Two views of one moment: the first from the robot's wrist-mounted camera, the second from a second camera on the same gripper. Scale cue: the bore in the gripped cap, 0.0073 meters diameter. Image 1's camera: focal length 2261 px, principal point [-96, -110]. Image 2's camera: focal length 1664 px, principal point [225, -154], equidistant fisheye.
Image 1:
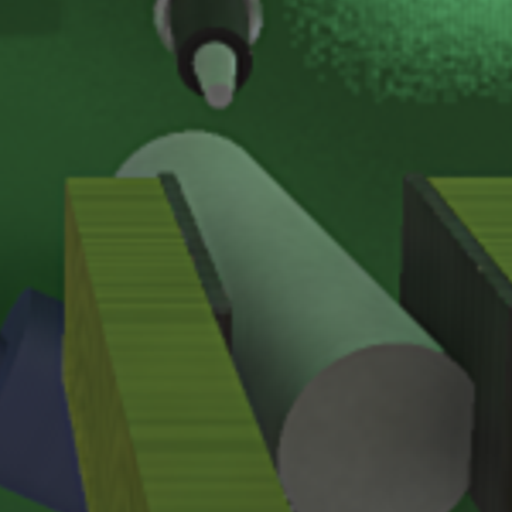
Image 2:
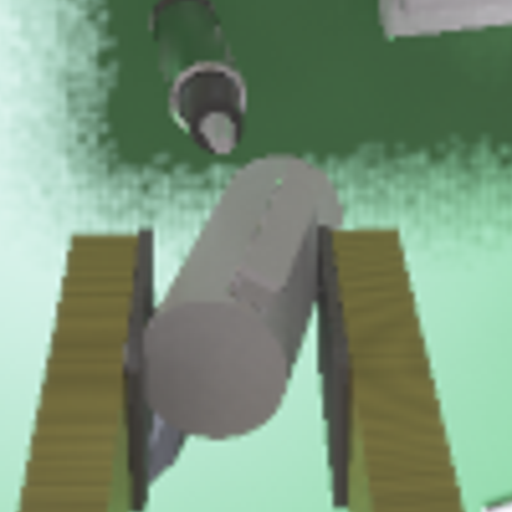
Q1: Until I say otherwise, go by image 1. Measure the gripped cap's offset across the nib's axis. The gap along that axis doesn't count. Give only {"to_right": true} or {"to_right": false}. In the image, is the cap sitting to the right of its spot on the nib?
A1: {"to_right": false}
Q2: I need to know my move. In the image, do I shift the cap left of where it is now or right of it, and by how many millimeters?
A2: Right of it, 3.1 mm
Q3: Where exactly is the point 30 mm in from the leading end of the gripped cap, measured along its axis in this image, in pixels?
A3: [369, 429]
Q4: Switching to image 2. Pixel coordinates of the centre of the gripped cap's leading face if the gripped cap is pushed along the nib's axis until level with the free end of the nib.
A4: [255, 145]
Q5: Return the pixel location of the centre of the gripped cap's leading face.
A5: [281, 213]
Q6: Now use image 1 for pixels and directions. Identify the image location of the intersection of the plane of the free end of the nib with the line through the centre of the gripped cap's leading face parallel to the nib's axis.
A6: [173, 93]
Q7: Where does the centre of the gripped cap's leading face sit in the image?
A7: [183, 211]
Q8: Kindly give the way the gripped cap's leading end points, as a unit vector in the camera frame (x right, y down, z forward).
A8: [-0.19, -0.22, 0.96]
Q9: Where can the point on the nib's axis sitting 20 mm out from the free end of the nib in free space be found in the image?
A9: [234, 205]
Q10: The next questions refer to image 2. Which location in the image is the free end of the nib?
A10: [223, 145]
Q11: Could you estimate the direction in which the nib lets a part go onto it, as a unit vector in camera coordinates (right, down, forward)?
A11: [-0.09, -0.10, 0.99]
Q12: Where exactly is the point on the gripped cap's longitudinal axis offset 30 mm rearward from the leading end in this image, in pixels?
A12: [215, 361]
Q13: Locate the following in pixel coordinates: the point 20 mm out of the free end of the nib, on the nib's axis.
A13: [243, 208]
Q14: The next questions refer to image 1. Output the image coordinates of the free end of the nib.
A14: [219, 95]
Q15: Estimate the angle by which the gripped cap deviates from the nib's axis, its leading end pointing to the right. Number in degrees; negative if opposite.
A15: -15.8
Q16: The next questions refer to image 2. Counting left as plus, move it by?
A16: 3.0 mm
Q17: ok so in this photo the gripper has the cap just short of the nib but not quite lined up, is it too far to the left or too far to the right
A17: too far to the right
